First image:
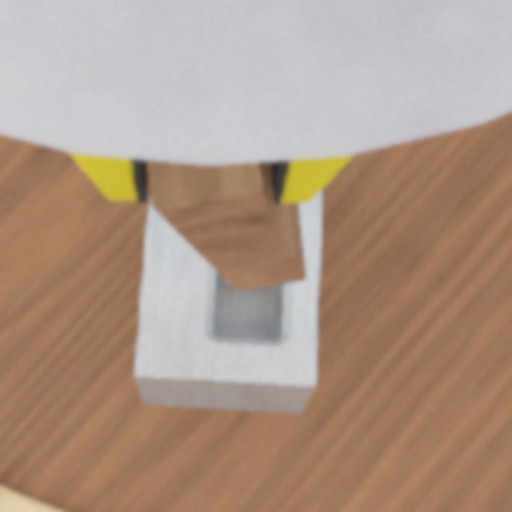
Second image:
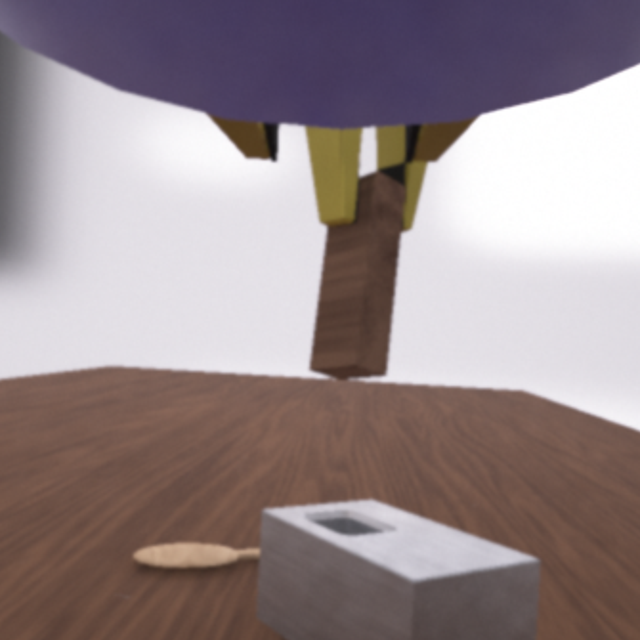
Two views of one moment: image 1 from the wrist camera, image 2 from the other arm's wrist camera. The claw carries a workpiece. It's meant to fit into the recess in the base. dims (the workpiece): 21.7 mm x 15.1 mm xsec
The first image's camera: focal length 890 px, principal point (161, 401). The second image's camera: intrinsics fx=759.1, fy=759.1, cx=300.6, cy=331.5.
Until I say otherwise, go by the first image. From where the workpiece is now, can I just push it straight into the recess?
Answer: Not yet. Swing the workpiece's rear end 10 degrees right and 11 degrees away from the camera, pivoting on its lower end. Twist it 8 degrees clockwise, as seen from its rear end. Shift the workpiece 1.1 mm left and 3.6 mm away from the camera. Then push it straight in.

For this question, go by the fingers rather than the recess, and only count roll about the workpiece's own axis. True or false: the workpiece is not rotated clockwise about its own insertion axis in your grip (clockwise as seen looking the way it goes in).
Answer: True
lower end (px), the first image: (264, 234)
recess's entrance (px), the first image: (249, 292)
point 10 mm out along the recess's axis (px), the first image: (251, 278)
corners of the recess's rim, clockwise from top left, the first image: (217, 245), (286, 249), (282, 339), (211, 335)
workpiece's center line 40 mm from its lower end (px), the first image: (230, 177)
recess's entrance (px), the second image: (347, 522)
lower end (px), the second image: (347, 373)
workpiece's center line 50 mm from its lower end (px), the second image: (363, 228)
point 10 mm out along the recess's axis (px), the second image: (349, 490)
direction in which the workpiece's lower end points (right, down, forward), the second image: [-0.13, 0.96, -0.25]
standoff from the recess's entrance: 46.7 mm
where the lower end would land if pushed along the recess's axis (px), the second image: (339, 519)
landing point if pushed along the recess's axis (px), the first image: (251, 305)

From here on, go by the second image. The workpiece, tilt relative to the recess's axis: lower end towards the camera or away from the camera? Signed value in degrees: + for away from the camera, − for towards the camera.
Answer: -15

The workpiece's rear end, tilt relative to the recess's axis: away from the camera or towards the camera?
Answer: away

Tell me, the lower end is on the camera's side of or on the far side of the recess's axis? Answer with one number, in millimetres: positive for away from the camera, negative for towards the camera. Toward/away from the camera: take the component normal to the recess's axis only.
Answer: 2.6

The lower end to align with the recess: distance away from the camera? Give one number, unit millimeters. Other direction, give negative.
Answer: -2.6
